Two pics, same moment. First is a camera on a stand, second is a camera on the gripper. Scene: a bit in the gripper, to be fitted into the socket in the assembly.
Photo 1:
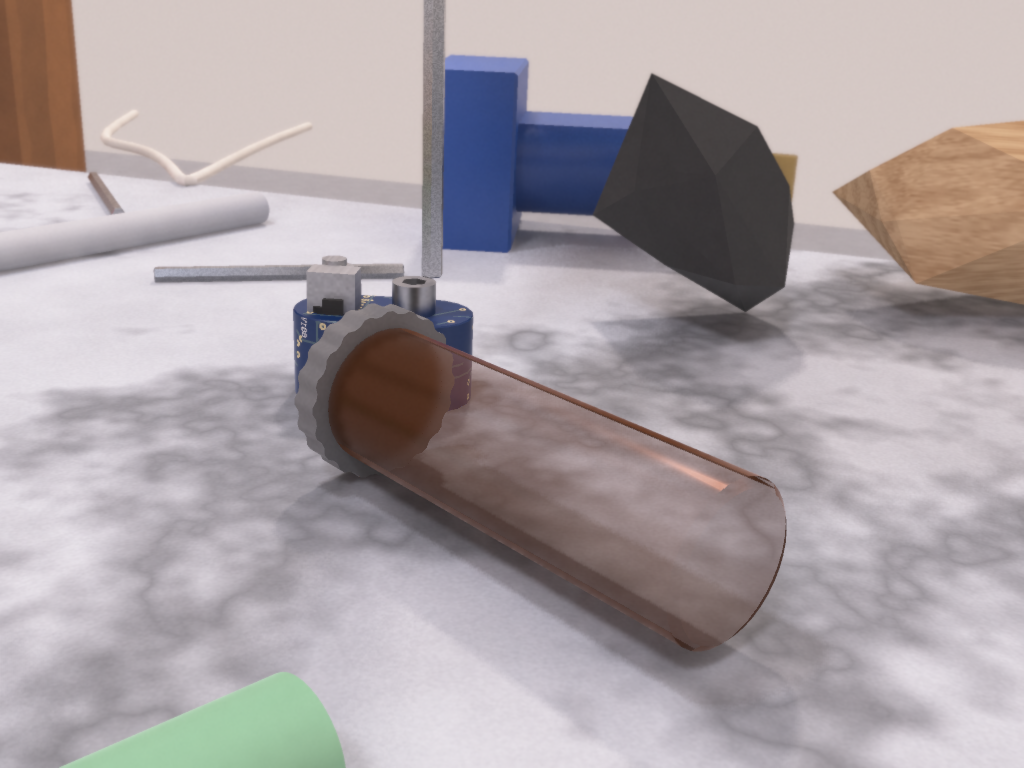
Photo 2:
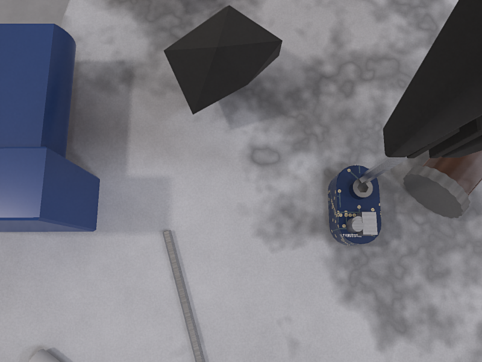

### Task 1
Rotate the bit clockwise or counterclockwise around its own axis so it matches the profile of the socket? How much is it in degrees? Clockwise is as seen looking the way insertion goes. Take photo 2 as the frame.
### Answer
0°
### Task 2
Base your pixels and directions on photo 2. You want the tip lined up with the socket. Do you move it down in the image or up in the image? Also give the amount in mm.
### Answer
4 mm down
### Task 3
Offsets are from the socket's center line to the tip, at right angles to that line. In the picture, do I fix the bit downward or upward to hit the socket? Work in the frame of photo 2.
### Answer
Fix it downward in the picture.
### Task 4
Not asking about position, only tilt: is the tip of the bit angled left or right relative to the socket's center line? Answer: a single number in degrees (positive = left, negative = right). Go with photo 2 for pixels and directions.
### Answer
0
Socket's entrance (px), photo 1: (414, 281)
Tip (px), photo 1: (432, 276)
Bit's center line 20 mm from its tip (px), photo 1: (433, 173)
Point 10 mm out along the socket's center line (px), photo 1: (414, 231)
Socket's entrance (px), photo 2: (362, 187)
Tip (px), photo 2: (363, 179)
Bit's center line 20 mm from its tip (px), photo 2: (380, 168)
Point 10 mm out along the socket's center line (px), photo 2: (370, 182)
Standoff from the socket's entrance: 1 mm
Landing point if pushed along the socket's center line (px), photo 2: (362, 179)
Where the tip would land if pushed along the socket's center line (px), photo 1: (431, 283)
